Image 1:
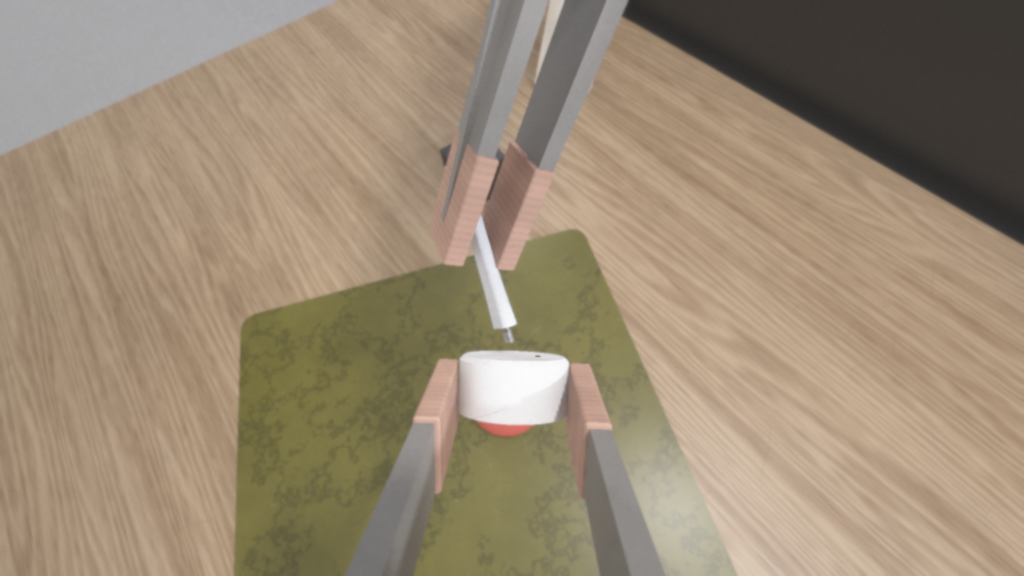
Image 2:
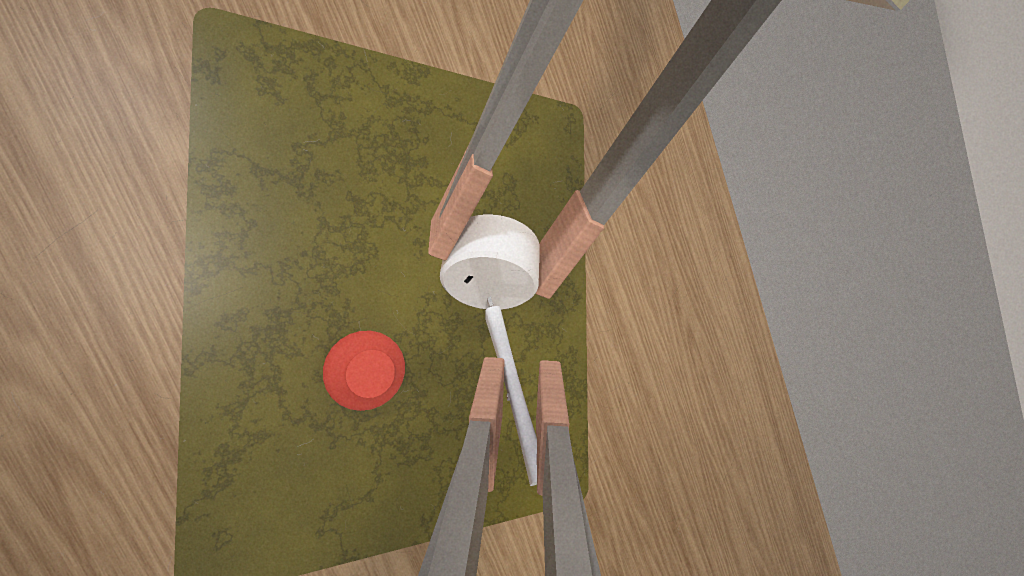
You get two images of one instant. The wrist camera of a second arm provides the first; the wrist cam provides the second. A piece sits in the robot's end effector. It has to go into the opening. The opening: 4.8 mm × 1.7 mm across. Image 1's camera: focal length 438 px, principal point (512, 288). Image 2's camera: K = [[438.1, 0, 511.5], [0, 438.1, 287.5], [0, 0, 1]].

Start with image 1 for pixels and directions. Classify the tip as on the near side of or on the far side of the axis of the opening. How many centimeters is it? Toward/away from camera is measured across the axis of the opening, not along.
0.13 cm to the far side
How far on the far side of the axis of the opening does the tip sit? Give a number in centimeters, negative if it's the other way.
0.13
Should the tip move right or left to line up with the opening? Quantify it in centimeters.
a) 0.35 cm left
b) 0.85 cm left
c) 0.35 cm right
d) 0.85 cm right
d
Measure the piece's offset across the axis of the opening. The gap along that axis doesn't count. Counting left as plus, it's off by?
8.5 mm
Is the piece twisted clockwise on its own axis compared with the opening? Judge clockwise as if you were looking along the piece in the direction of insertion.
no
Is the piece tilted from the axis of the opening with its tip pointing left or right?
right
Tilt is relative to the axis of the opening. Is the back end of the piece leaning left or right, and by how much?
Left, 19°
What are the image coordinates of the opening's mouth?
(537, 356)
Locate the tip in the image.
(509, 341)
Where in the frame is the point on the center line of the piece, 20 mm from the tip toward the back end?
(490, 278)
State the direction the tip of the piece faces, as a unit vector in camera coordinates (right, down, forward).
[0.29, 0.96, 0.03]
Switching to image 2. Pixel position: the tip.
(488, 299)
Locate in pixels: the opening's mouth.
(468, 279)
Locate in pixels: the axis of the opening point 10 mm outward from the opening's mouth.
(464, 306)
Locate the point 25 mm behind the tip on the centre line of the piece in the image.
(509, 372)
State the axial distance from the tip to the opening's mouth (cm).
0.38
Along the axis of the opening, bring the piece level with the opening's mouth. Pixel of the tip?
(490, 290)
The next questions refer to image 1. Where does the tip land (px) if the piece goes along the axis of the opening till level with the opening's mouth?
(509, 354)
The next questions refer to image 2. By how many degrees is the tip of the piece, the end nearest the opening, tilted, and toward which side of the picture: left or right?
19° to the left
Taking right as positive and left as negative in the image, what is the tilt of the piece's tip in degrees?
-19°
